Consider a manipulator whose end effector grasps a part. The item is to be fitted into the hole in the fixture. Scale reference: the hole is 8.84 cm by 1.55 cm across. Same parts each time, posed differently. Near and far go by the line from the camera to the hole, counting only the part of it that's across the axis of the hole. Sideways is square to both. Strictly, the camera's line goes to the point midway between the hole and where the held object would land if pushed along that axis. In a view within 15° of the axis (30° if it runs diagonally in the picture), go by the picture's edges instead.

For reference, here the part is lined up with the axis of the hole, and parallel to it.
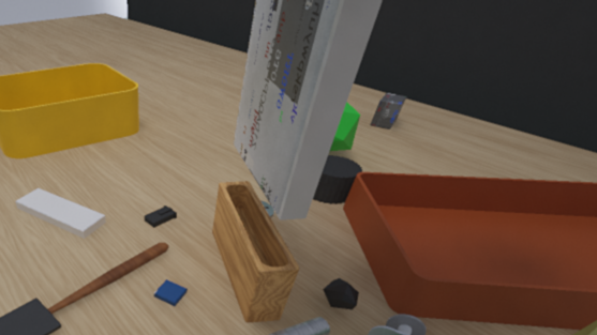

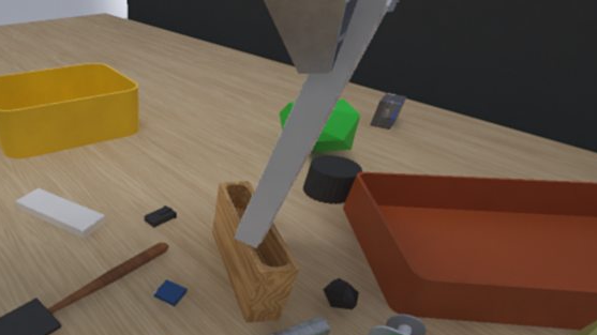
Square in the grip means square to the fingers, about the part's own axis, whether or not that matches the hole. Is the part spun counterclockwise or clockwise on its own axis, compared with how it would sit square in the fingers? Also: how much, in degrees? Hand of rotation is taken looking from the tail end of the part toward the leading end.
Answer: counterclockwise, 5.9°
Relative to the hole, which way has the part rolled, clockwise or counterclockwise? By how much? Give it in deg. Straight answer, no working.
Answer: clockwise, 34.2°
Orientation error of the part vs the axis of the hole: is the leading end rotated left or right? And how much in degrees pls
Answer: left, 11.0°
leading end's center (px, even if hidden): [267, 206]

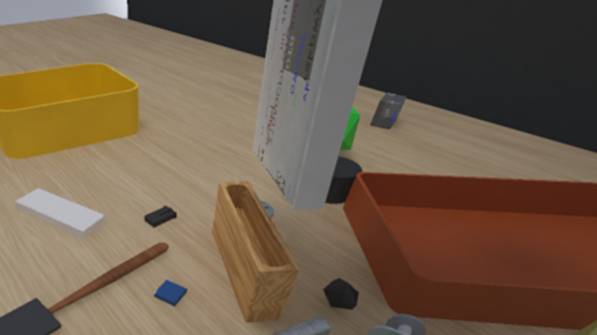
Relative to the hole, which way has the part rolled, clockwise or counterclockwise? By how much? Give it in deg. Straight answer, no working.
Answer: clockwise, 6.2°
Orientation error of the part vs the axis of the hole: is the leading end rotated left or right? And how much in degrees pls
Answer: right, 3.6°
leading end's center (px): [281, 173]

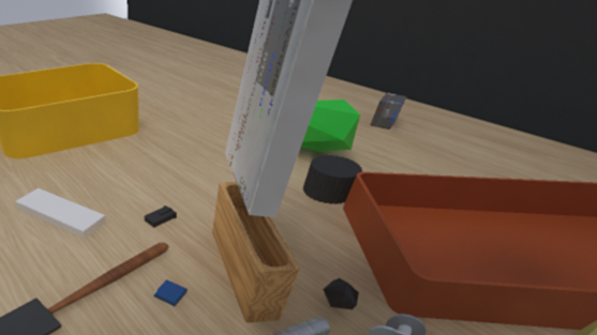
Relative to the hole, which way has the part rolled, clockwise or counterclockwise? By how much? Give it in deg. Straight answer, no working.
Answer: clockwise, 7.4°
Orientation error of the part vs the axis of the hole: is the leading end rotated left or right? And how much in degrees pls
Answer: left, 4.0°
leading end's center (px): [246, 180]

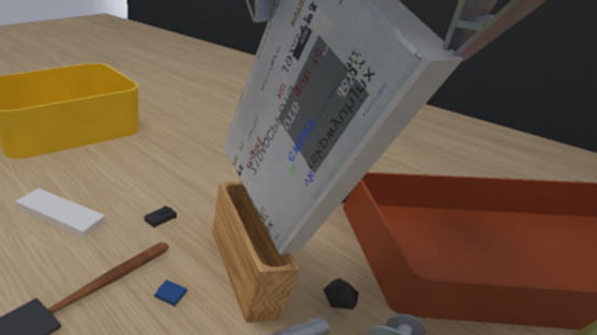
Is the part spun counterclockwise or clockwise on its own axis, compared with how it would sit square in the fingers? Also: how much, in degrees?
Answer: clockwise, 14.0°
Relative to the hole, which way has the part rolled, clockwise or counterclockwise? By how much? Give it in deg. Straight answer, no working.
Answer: counterclockwise, 11.6°
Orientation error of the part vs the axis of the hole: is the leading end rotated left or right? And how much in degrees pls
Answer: left, 12.2°
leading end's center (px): [258, 193]

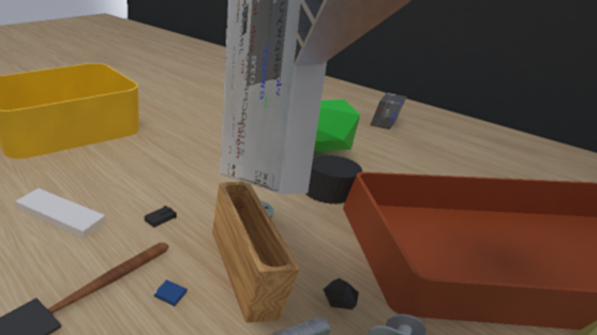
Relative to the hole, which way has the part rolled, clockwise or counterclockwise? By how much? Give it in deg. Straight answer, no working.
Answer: counterclockwise, 3.8°
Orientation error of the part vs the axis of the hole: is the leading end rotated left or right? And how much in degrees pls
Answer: right, 7.5°
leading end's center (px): [255, 181]

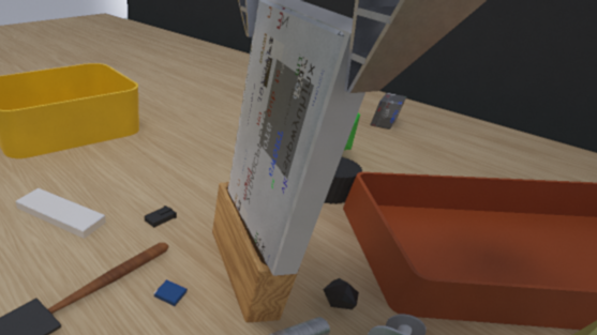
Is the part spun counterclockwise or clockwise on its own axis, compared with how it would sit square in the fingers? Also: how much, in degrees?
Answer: clockwise, 4.1°
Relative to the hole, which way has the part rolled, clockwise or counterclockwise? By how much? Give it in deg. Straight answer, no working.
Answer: counterclockwise, 1.4°
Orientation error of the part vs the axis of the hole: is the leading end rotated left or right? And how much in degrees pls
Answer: 0.0°
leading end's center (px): [257, 225]

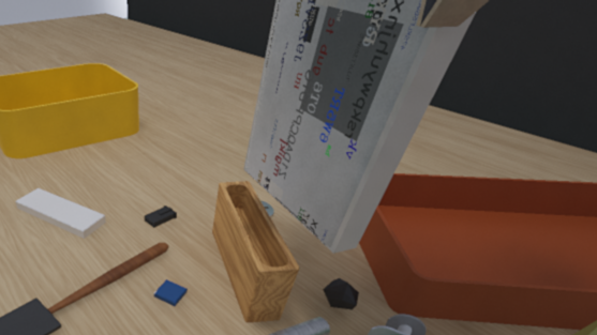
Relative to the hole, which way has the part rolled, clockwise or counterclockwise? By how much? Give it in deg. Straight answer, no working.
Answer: counterclockwise, 12.7°
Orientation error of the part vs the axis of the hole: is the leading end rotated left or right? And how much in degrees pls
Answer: left, 0.3°
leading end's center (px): [291, 202]
